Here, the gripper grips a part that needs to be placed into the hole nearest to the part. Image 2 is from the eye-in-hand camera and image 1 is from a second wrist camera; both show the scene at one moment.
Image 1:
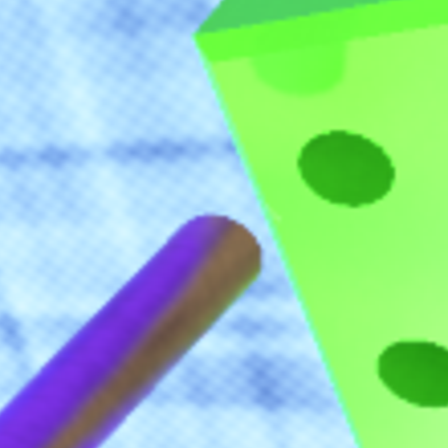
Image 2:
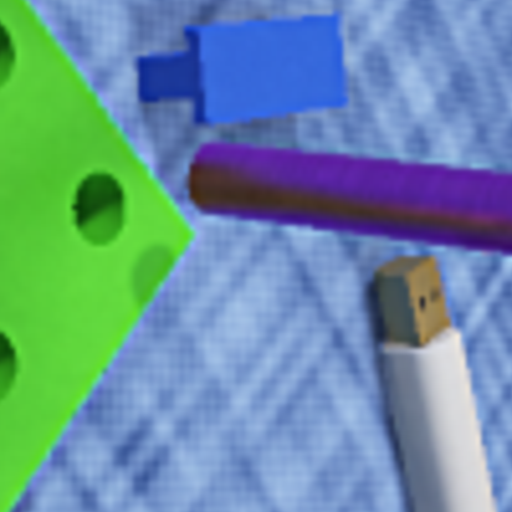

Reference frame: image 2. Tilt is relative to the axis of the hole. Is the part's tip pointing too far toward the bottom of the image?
No

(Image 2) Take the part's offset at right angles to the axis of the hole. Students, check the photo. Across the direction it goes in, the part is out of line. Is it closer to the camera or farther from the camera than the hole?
Farther

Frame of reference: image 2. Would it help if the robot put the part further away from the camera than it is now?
No

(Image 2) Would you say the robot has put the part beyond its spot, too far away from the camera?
Yes

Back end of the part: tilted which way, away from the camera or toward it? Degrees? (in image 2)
Away from the camera, 4°

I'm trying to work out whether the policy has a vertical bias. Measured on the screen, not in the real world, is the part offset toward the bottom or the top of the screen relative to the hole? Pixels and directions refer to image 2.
Top

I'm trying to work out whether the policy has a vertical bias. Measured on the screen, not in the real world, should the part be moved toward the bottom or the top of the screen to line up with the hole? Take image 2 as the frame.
Bottom

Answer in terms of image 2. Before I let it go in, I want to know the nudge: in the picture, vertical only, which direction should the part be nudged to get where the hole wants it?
Down
